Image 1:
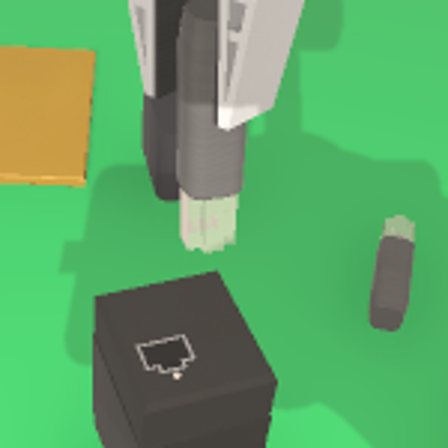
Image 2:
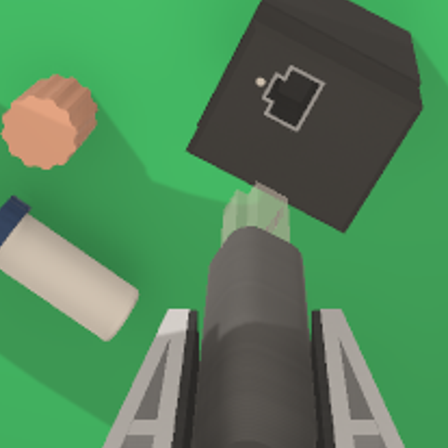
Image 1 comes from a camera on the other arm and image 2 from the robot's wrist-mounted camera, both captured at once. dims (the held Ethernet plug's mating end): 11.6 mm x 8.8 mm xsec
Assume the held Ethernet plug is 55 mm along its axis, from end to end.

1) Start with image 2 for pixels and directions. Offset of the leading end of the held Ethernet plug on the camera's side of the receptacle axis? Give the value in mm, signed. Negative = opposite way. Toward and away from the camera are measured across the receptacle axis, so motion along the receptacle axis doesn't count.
-8.2
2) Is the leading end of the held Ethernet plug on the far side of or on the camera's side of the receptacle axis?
Far side
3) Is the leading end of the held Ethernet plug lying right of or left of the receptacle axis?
Left
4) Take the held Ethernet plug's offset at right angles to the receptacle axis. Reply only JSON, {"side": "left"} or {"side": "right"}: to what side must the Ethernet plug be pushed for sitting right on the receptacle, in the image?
{"side": "right"}
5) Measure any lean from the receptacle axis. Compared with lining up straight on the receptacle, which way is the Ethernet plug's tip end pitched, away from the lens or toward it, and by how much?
Toward the lens, 2°
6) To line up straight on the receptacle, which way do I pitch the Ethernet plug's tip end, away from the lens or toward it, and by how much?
Away from the lens, 2°
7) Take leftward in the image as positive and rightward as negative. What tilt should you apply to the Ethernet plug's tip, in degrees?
-8°
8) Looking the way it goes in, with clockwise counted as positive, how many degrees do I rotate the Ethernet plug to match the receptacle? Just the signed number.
-5
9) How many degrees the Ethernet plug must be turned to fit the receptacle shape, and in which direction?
5° counterclockwise
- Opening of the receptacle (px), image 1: (165, 352)
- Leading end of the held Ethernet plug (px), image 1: (207, 239)
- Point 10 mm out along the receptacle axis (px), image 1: (167, 327)
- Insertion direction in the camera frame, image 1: [-0.06, 0.64, 0.76]
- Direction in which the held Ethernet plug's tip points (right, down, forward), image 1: [-0.01, 0.75, 0.67]
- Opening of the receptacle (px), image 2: (294, 98)
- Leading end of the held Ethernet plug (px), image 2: (256, 212)
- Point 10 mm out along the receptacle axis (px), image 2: (289, 115)
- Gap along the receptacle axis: 38.3 mm
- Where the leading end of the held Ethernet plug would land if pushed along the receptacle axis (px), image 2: (278, 128)
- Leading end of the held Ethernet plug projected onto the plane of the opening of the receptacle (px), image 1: (194, 344)
